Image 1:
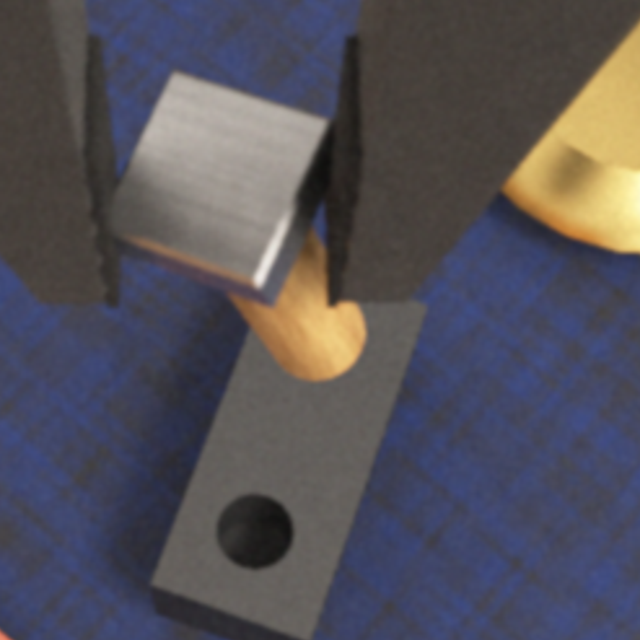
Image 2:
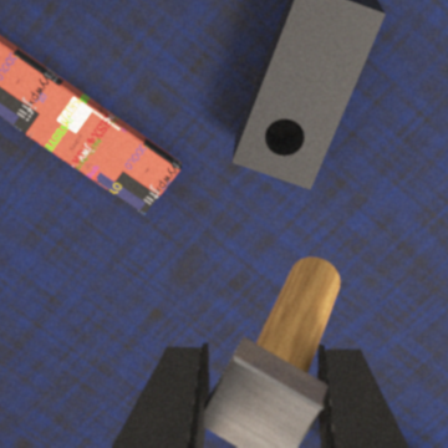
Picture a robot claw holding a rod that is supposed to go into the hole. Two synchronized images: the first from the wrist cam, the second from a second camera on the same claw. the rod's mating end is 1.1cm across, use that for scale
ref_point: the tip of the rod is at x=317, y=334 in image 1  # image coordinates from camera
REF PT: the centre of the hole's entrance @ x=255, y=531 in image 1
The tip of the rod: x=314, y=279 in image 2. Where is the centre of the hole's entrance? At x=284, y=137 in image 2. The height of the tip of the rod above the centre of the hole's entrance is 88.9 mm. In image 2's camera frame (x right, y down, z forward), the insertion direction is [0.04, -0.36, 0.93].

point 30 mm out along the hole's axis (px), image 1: x=258, y=480
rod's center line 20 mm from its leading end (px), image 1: x=277, y=273
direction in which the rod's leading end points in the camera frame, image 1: [0.25, 0.33, 0.91]
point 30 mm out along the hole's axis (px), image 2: x=285, y=174
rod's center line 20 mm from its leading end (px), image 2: x=293, y=331
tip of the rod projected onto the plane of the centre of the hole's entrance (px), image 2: x=302, y=136
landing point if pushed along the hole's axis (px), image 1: x=290, y=528

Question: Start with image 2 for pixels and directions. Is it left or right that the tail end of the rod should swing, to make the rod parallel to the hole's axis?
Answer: right

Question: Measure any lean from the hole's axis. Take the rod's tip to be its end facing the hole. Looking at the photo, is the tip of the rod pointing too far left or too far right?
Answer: It's pointing too far right.
